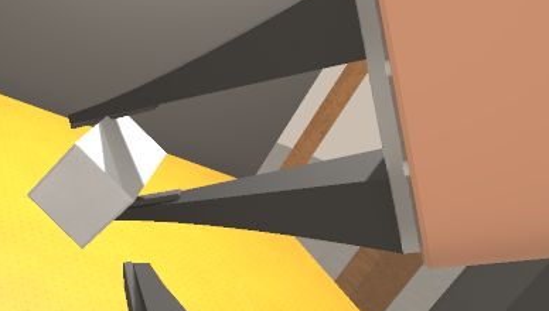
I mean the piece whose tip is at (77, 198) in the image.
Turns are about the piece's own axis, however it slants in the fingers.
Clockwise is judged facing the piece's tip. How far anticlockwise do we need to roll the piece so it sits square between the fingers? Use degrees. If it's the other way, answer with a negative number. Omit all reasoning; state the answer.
-31
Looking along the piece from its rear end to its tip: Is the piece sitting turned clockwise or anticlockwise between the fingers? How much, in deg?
31° clockwise
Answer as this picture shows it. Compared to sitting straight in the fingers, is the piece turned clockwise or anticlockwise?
Anticlockwise
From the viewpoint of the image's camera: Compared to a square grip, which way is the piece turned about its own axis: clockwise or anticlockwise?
Anticlockwise
